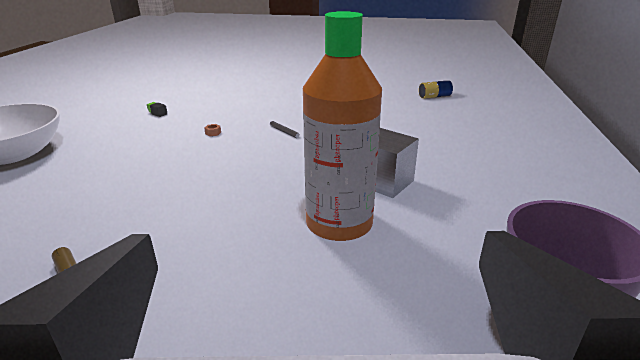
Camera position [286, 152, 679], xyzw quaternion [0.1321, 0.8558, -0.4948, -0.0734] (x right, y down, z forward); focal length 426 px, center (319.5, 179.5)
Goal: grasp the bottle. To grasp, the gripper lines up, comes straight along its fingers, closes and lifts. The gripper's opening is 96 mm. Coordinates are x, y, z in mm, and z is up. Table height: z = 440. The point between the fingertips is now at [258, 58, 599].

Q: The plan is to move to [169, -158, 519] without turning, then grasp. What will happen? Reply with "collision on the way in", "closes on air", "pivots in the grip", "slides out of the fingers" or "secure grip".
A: secure grip

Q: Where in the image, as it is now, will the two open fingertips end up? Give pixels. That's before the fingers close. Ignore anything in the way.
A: [287, 148] and [398, 147]

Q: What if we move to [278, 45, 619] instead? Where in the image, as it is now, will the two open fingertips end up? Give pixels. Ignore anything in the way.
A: [64, 181] and [405, 178]

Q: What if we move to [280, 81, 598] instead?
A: [56, 331] and [460, 327]

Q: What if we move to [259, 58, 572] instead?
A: [166, 316] and [463, 313]

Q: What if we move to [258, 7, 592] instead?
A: [160, 186] and [401, 184]

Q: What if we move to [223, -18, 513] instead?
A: [253, 275] and [424, 274]

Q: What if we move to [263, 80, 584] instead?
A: [143, 349] and [504, 345]
